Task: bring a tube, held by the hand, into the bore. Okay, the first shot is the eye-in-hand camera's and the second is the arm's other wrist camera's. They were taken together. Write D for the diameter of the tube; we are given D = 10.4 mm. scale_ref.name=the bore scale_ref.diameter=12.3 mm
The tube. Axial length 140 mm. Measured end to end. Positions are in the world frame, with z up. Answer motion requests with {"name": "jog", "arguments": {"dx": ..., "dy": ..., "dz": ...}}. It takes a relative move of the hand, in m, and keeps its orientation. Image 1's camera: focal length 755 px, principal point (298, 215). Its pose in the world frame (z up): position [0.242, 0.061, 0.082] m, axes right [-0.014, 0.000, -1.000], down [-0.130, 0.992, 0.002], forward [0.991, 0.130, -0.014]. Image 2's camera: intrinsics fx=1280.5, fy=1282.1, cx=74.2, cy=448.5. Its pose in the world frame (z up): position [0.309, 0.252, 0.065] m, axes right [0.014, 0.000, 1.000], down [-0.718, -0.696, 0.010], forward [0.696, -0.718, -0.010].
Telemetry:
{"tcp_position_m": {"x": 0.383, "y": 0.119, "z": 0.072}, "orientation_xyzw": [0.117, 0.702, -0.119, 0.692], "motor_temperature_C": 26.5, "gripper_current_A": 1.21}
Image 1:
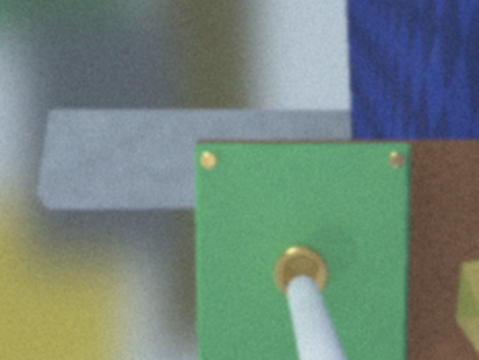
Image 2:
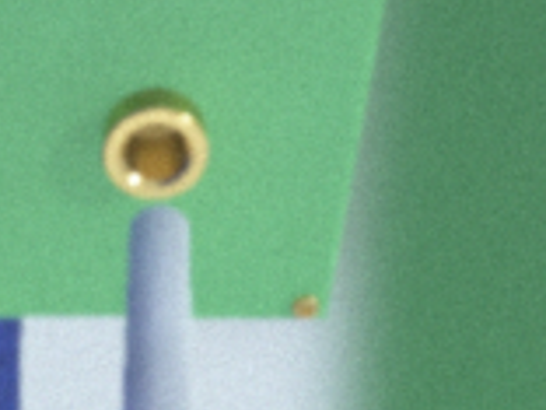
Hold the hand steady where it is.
{"name": "jog", "arguments": {"dx": 0.000, "dy": 0.000, "dz": 0.000}}

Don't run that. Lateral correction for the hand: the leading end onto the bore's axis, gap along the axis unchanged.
{"name": "jog", "arguments": {"dx": 0.000, "dy": -0.001, "dz": 0.000}}
